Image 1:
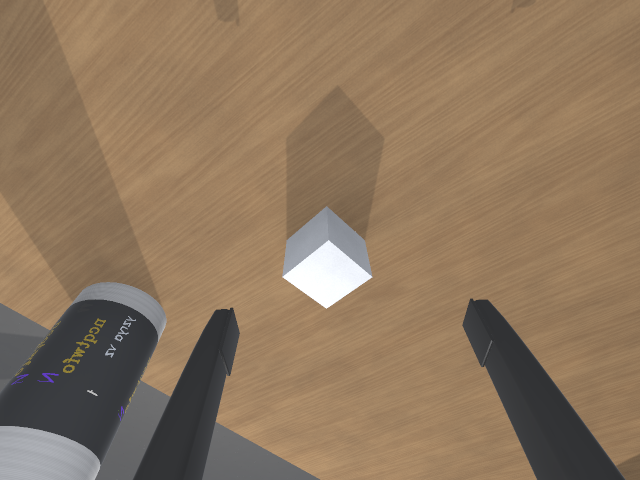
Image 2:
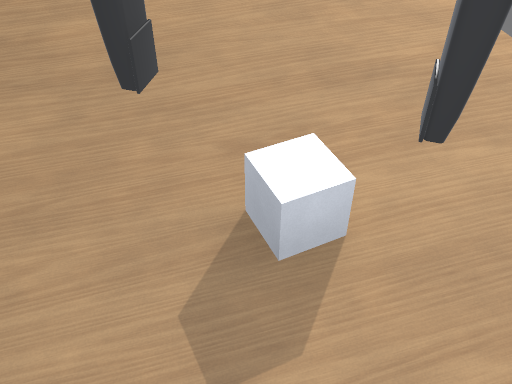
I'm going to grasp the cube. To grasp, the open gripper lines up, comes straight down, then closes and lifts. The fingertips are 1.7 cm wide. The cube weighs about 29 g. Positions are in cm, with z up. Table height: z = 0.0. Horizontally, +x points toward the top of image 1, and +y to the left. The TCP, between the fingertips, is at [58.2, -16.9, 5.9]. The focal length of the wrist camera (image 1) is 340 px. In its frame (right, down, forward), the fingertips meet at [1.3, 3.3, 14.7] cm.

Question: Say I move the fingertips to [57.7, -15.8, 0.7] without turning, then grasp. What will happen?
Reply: It's held firmly, and lifts cleanly.

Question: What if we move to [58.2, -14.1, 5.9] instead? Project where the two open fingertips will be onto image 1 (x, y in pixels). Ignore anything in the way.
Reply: [173, 320] and [402, 312]

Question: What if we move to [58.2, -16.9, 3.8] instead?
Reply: [244, 287] and [450, 279]

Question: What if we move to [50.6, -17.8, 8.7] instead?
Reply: [267, 466] and [468, 460]

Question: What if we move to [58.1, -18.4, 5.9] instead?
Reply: [272, 321] and [500, 312]
